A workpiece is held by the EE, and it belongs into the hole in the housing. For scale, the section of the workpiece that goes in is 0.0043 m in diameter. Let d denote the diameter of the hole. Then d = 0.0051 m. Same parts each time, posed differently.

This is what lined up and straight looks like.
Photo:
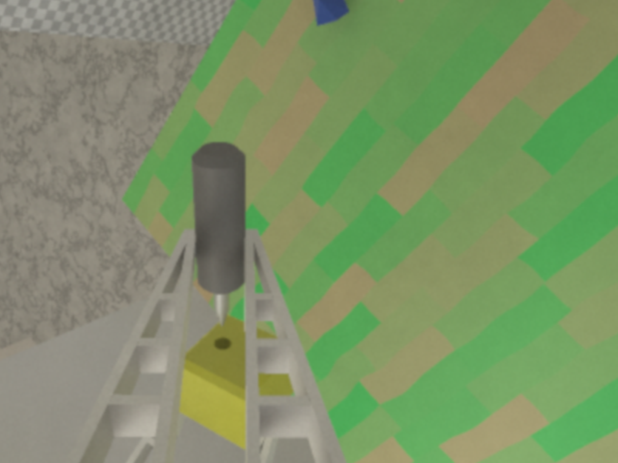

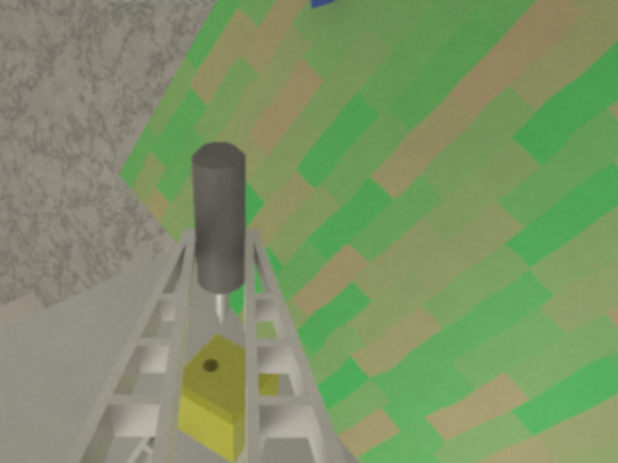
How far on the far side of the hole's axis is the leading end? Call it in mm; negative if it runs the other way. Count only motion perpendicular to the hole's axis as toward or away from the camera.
-4
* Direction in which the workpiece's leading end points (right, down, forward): [0.01, 0.84, 0.55]

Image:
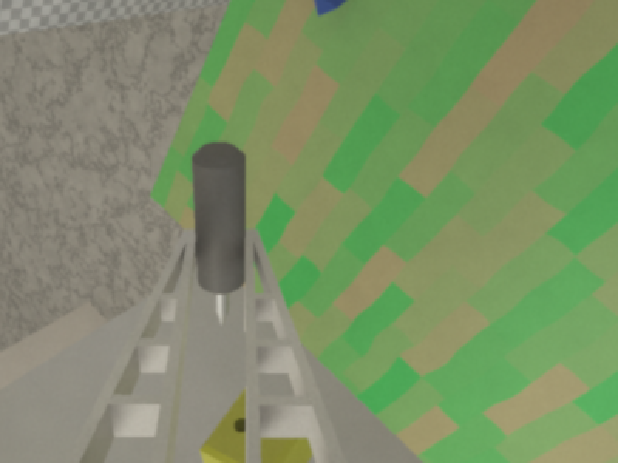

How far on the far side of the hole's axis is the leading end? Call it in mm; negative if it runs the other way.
7
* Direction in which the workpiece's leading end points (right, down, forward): [0.01, 0.84, 0.55]

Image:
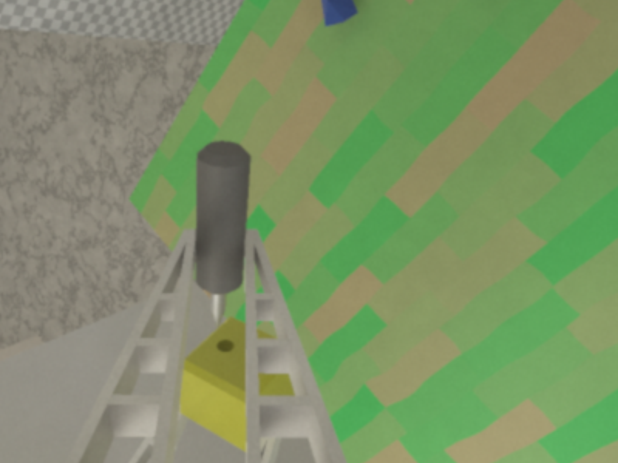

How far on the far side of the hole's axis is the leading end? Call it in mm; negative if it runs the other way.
0
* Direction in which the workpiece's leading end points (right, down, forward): [-0.04, 0.85, 0.53]

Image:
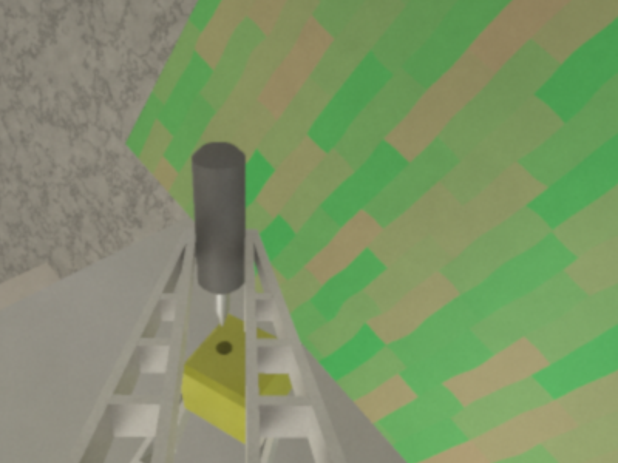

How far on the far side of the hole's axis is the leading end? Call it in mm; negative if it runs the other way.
-1
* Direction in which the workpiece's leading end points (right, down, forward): [0.01, 0.84, 0.55]

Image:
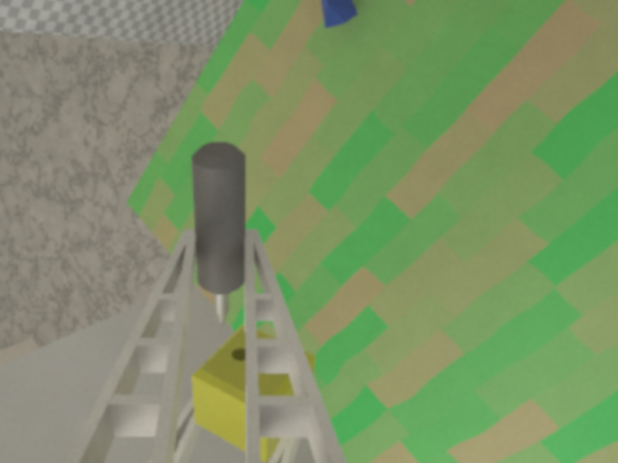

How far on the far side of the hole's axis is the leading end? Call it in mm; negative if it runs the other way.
4
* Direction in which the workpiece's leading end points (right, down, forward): [0.01, 0.84, 0.55]

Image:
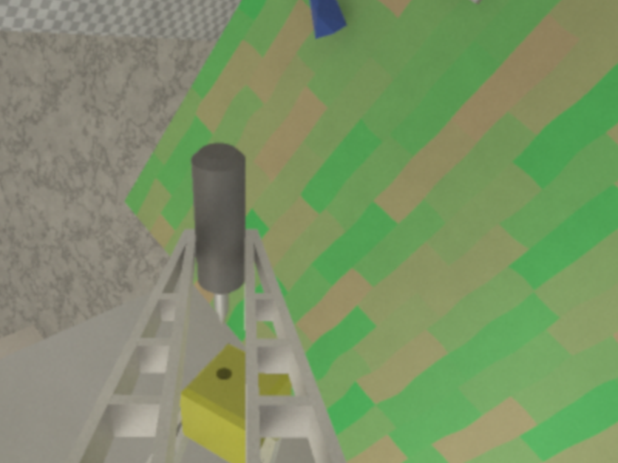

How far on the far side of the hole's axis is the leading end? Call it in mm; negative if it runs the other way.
-3
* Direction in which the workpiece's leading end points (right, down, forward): [0.01, 0.82, 0.57]

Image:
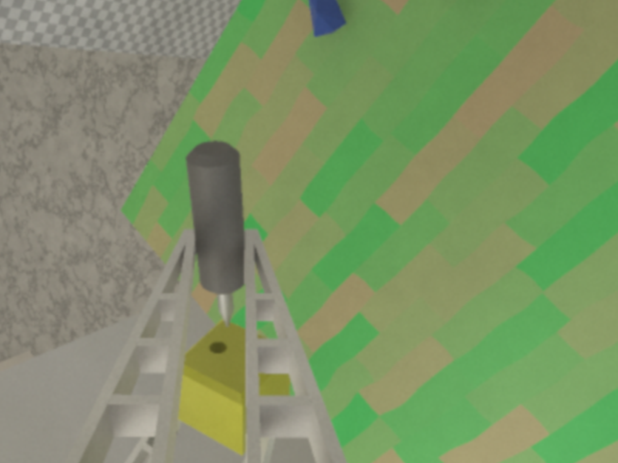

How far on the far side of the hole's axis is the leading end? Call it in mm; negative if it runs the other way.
0
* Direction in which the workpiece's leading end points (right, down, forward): [0.06, 0.85, 0.53]
